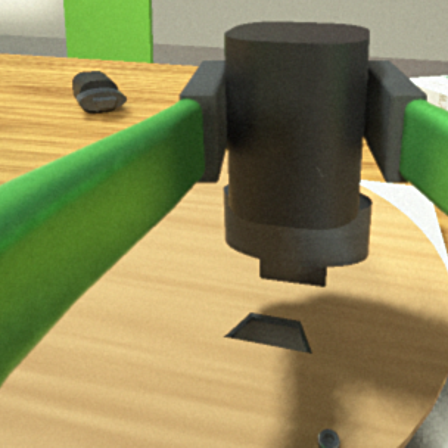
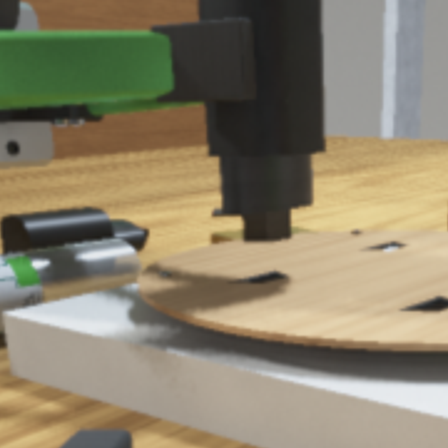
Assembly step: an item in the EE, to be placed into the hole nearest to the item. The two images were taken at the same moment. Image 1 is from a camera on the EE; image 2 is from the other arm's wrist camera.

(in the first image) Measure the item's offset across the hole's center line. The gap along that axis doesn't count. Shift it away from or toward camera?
Toward

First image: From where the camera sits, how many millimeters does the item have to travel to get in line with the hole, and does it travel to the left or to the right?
5.0 mm, to the left

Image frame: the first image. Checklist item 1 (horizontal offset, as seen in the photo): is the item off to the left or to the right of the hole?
Right

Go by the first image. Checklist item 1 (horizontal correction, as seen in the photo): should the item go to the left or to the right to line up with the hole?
Left

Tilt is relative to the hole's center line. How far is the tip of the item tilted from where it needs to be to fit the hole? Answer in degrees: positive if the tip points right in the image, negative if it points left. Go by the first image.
+2.0°

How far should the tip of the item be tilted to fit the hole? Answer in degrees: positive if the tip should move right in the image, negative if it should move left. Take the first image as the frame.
-2.0°

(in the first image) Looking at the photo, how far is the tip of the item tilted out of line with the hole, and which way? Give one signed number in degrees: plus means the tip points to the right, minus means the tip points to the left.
2.0°

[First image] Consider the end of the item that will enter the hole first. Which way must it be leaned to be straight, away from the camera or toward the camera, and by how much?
Toward the camera, 2.8°

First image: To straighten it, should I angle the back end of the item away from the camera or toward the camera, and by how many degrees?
Away from the camera, 2.8 degrees
